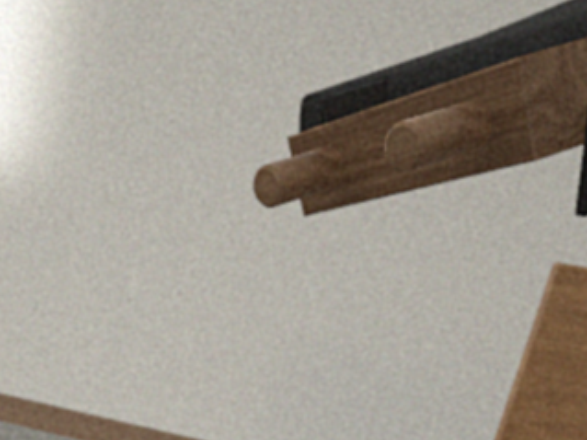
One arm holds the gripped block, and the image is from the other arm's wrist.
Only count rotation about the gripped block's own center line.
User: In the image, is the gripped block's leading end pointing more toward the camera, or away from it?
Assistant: toward

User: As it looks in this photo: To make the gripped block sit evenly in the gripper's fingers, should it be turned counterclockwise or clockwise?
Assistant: clockwise

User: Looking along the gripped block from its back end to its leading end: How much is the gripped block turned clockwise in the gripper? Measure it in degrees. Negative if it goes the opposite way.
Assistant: 16.4

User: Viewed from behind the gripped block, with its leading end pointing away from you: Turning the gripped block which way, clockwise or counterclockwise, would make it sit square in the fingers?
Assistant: counterclockwise
